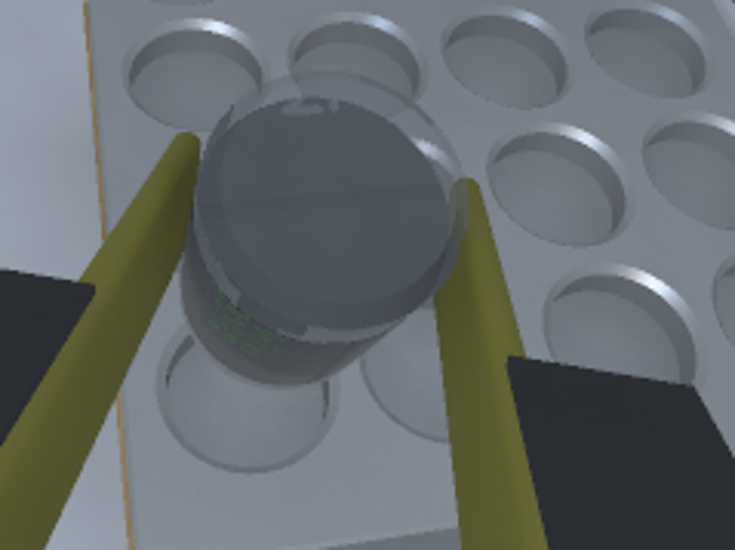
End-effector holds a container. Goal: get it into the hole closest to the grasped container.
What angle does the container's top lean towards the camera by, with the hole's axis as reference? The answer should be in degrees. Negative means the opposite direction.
13

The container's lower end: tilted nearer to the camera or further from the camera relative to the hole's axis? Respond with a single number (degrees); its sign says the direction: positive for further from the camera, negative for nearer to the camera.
13

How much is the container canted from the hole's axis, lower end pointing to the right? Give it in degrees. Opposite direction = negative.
-5

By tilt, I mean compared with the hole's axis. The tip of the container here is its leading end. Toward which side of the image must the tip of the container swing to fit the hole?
Right

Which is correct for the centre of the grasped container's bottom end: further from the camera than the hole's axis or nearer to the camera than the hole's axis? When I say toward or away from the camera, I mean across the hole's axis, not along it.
nearer

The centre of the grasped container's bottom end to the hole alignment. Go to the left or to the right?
left

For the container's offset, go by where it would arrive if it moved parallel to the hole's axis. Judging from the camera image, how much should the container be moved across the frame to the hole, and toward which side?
1.5 mm toward the left
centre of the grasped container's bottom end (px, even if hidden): [277, 294]
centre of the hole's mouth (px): [249, 382]
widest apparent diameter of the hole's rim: 166 px
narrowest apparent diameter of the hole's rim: 154 px
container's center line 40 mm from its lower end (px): [338, 188]
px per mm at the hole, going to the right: 5.8
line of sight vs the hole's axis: 23 deg
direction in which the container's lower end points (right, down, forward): [-0.15, 0.33, 0.93]
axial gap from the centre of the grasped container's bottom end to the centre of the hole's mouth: 36.7 mm
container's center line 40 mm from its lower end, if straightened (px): [319, 104]
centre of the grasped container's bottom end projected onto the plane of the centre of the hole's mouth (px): [254, 395]
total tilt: 14 deg
